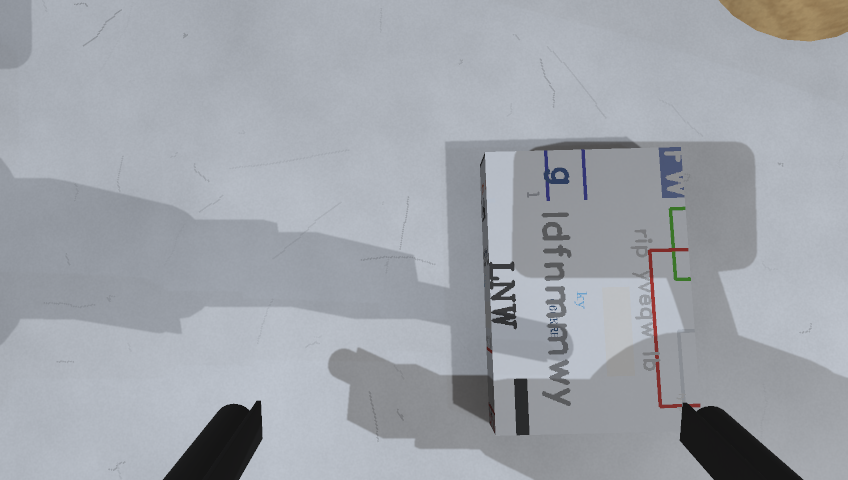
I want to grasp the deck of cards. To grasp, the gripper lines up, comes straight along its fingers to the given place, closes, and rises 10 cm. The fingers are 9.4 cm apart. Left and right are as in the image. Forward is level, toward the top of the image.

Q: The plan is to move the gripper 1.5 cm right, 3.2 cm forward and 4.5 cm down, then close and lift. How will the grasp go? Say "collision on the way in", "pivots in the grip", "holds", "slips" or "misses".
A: collision on the way in

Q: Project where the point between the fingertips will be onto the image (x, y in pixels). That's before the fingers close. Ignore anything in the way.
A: [506, 282]
